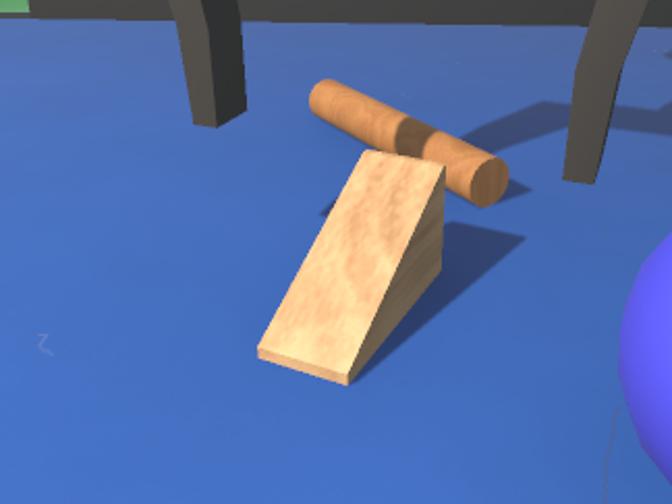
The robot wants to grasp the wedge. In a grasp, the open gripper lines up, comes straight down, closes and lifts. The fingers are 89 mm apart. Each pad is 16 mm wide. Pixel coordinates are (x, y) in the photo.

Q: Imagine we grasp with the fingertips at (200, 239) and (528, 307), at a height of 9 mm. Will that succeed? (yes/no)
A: yes
